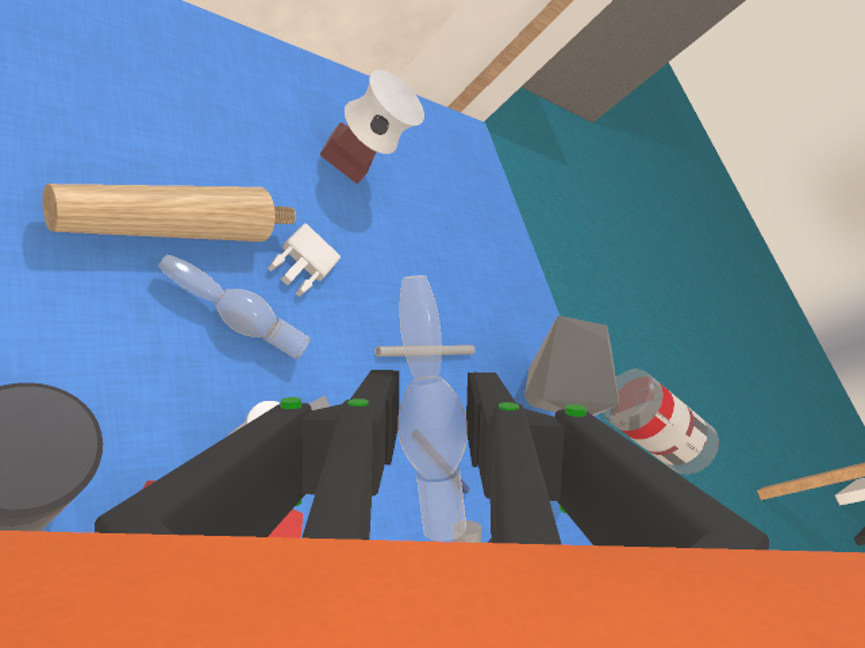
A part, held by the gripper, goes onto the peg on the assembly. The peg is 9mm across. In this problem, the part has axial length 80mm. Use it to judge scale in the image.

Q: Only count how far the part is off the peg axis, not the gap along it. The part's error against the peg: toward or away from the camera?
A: Toward
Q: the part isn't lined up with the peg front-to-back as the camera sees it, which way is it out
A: forward, toward the camera
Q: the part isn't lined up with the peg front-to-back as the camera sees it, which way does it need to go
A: back, away from the camera
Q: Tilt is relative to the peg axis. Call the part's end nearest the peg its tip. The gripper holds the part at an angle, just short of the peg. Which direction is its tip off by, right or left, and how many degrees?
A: Right, 8.0 degrees
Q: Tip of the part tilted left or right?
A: Right
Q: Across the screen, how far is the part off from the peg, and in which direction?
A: 7.0 mm to the left
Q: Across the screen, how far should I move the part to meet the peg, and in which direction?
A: 7.0 mm to the right
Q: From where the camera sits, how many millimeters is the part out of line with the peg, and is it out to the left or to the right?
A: 7.0 mm, to the left
